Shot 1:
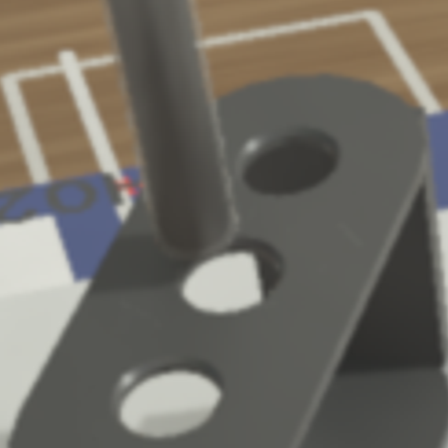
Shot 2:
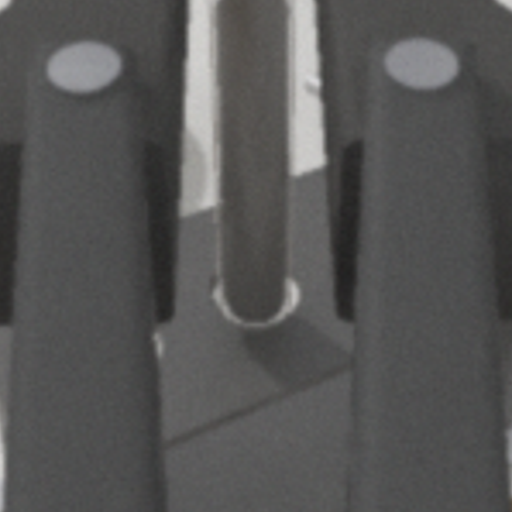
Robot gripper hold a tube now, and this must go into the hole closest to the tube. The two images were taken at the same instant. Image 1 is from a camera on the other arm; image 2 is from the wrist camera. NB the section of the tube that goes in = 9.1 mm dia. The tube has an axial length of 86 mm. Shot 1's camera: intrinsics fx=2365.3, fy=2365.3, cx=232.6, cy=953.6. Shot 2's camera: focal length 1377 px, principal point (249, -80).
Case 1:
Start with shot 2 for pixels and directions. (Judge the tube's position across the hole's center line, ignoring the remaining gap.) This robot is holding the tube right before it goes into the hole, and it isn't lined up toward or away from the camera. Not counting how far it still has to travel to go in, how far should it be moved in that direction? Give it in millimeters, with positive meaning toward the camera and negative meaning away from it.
-4.9 mm
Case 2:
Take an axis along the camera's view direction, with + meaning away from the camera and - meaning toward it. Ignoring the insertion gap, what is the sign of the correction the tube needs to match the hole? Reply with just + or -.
+
